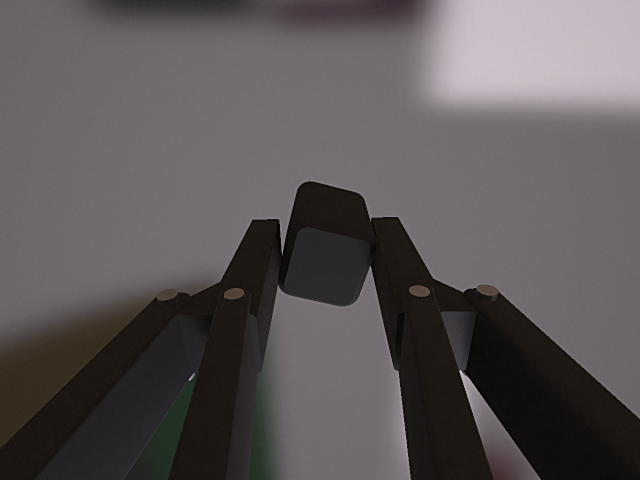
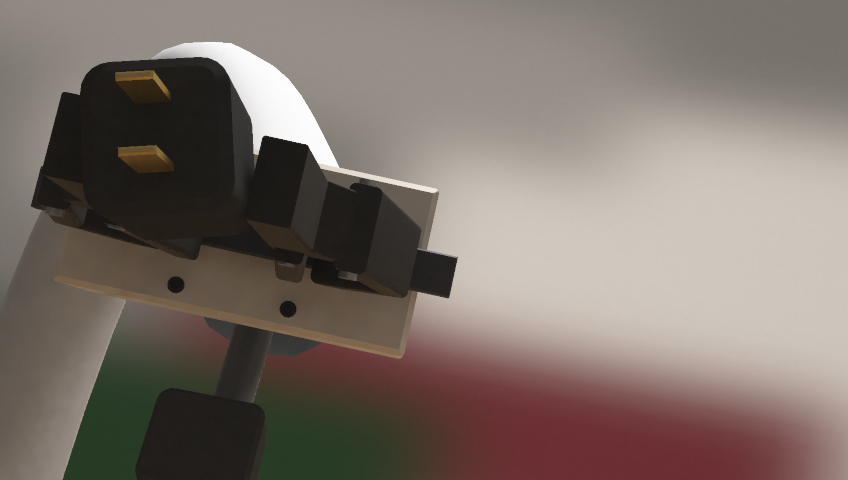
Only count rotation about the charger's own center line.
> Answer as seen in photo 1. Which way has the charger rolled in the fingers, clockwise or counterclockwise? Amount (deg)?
Clockwise, 16°
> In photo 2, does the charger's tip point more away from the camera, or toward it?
Toward
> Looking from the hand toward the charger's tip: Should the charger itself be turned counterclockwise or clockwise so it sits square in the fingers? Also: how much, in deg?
Counterclockwise, 16°
